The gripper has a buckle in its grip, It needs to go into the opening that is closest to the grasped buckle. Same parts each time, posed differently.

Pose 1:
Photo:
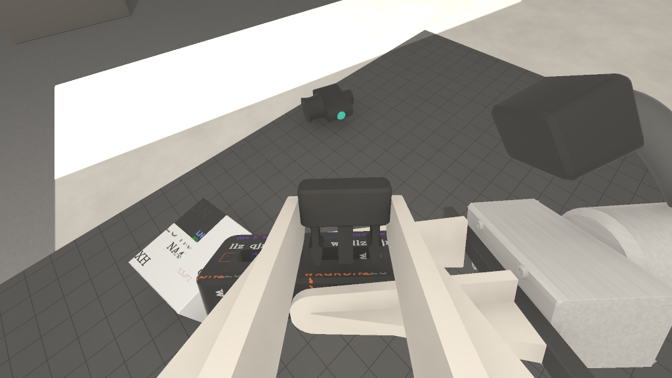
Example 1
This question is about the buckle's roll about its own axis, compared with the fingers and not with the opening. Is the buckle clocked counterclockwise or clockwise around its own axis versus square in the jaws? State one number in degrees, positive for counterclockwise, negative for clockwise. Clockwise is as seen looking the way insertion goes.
2
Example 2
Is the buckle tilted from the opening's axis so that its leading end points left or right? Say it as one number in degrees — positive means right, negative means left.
-2
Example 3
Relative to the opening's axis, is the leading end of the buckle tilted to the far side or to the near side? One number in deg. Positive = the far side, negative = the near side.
5
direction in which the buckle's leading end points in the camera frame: [0.03, 0.89, 0.45]

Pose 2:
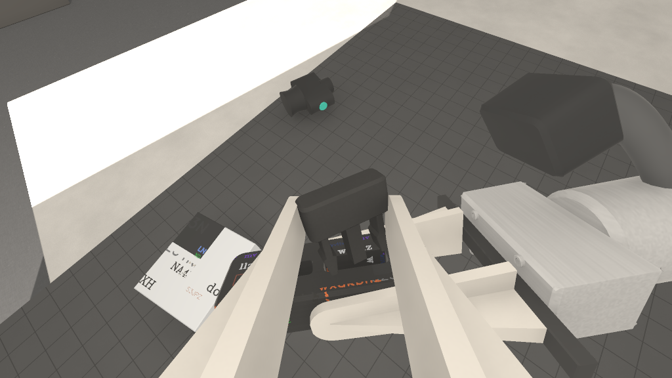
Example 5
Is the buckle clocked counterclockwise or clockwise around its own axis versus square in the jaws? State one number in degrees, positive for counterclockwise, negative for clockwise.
25
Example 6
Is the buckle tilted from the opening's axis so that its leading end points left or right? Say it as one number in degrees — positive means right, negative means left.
4
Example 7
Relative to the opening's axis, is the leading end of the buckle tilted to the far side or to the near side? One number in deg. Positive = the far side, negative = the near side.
3
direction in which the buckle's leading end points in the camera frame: [0.21, 0.84, 0.50]

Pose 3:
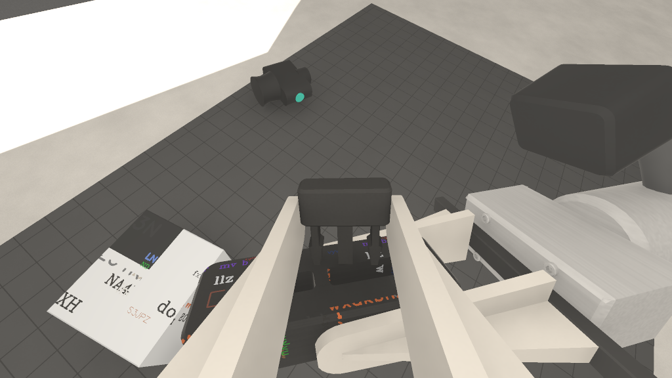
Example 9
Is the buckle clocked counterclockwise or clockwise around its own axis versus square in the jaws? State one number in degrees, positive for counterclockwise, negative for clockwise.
0
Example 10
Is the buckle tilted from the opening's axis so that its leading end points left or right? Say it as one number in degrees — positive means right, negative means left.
0
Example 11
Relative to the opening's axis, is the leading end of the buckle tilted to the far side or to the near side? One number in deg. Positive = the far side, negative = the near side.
0
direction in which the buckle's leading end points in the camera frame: [0.03, 0.89, 0.45]

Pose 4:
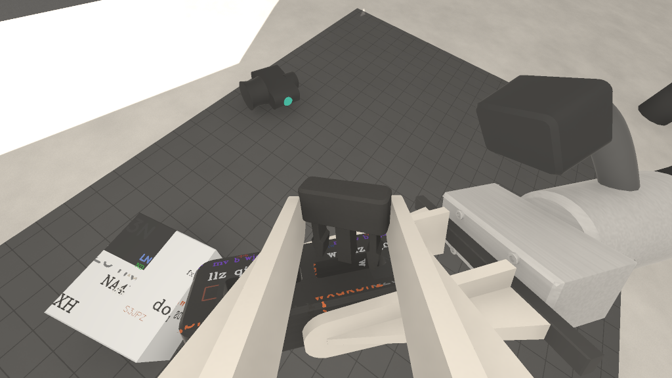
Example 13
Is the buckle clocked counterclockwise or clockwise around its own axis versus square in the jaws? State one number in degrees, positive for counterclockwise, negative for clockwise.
-18
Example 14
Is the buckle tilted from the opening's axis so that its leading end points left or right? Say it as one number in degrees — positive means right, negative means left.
2
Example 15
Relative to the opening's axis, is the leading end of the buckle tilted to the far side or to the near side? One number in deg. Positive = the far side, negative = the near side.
6
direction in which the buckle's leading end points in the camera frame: [0.07, 0.84, 0.54]

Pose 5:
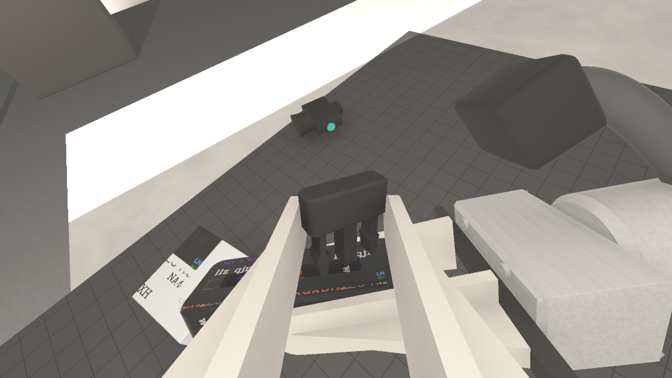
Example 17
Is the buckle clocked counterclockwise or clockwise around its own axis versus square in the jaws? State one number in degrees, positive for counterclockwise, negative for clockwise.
32
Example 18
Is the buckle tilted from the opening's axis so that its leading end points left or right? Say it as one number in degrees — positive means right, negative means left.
-8
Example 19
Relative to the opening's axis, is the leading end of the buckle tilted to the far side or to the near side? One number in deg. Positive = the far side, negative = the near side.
8
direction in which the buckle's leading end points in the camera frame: [0.03, 0.89, 0.45]

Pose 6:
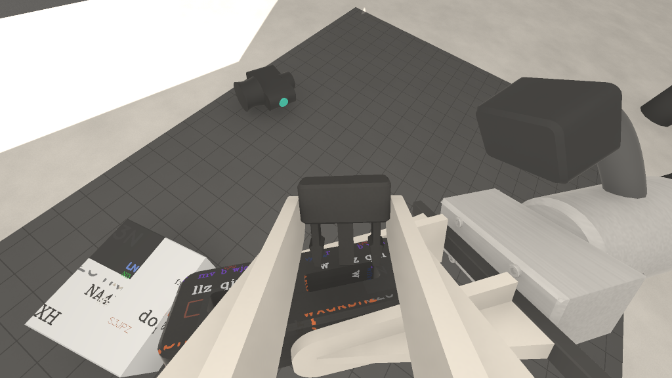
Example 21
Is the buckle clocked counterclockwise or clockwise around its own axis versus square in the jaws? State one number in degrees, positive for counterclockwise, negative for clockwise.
0
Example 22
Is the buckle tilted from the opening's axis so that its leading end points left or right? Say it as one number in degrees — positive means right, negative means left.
1
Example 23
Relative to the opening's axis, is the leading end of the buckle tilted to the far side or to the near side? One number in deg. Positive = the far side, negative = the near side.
-7
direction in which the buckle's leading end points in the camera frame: [0.05, 0.93, 0.35]
